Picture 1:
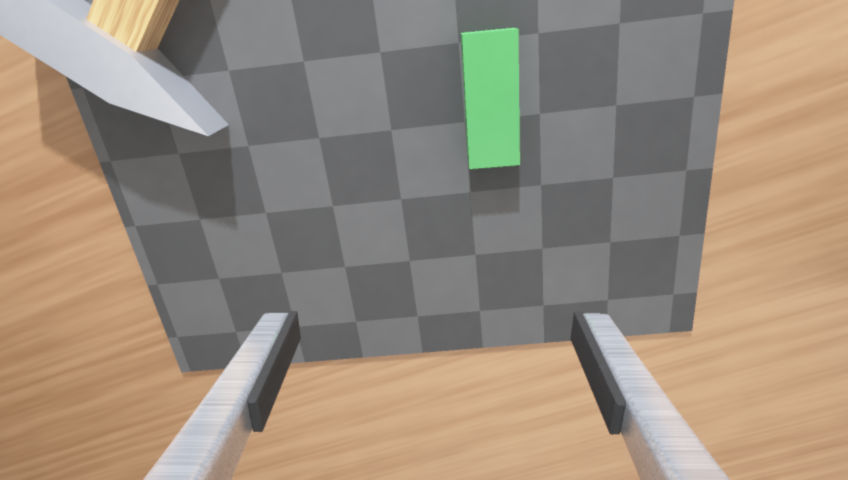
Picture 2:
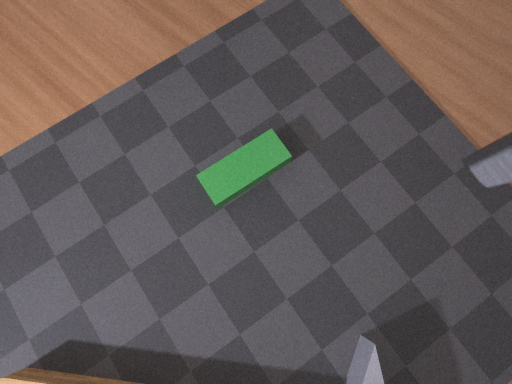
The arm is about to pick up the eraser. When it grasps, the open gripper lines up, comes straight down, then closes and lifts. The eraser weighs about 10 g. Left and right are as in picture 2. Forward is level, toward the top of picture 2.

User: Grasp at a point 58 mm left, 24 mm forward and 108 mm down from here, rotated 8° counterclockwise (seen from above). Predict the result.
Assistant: A finger hits the eraser on the way in.
